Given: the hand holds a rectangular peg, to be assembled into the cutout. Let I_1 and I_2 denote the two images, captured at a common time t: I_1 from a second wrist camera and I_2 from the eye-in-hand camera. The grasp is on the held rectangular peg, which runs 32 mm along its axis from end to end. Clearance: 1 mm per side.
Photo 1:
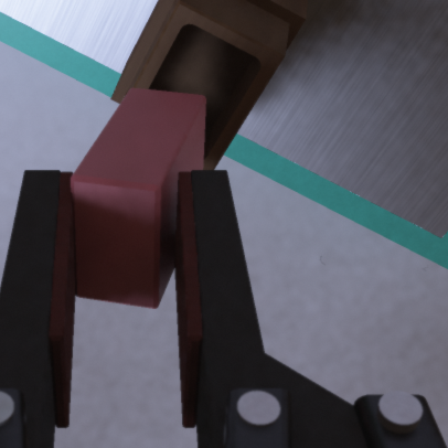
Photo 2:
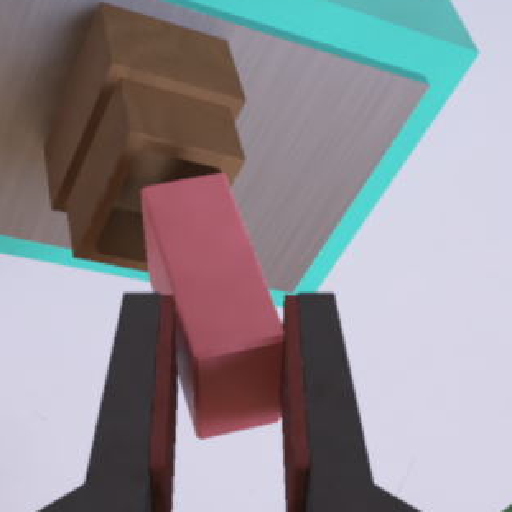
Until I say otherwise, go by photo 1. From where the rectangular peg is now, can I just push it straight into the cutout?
Not yet. Swing the rectangular peg's rear end 5.2° right, pivoting on its tip. Turn it 25.7° clockwise, as seen from its rear end. Shift the rectangular peg 1.9 mm right and 5.6 mm toward the camera. Then slide it straight in.
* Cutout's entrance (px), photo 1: [194, 95]
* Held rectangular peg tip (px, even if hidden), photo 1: [166, 147]
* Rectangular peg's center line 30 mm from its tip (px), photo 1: [118, 238]
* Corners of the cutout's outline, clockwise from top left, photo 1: [185, 20], [264, 61], [202, 164], [128, 126]
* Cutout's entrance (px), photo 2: [157, 212]
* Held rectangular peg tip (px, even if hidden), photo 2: [184, 225]
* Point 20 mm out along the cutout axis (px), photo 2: [176, 302]
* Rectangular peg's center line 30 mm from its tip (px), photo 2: [236, 381]
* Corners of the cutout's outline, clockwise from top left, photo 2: [140, 148], [226, 169], [172, 268], [91, 252]
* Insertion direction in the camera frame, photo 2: [-0.18, -0.77, 0.61]
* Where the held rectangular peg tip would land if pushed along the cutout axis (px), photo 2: [175, 185]
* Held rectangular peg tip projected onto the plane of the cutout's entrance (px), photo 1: [175, 120]

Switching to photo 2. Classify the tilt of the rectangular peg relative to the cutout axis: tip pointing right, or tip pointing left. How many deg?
Left, 4.3°

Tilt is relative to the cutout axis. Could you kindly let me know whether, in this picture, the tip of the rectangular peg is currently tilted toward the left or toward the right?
The tip is tilted toward the left.
